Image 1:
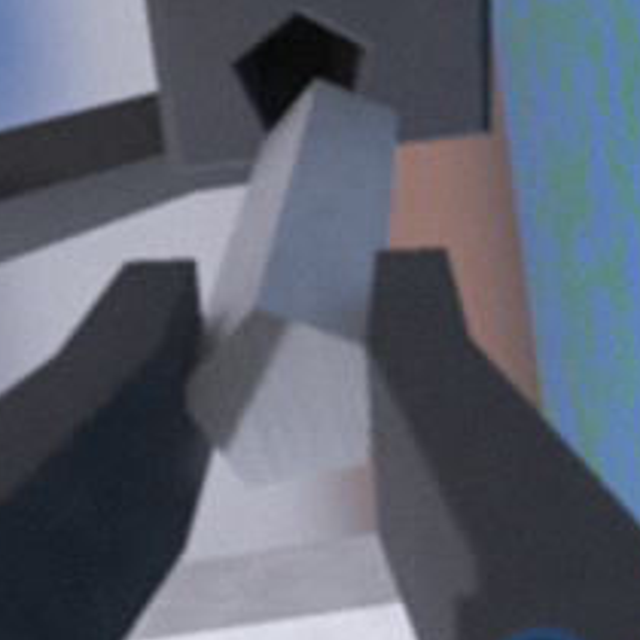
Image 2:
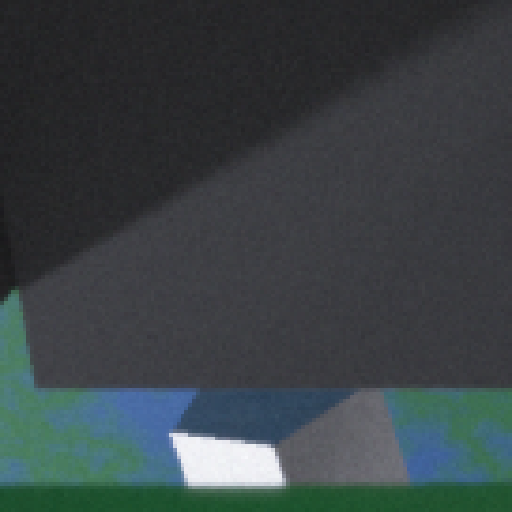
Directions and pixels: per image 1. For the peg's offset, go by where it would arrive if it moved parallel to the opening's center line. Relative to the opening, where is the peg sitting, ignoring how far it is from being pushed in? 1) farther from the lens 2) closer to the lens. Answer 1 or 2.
1
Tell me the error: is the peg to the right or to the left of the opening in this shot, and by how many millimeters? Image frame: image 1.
To the right, 1.7 millimeters
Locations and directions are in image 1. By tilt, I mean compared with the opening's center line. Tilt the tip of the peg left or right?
Left
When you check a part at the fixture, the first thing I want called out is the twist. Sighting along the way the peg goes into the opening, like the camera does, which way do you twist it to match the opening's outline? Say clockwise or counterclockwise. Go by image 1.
clockwise
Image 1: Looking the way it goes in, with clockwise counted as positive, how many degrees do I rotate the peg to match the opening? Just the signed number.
+11
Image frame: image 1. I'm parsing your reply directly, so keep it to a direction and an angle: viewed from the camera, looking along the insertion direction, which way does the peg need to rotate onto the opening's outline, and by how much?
clockwise 11°
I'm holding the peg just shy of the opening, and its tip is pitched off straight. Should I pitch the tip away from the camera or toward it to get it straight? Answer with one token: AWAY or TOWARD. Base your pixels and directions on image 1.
TOWARD
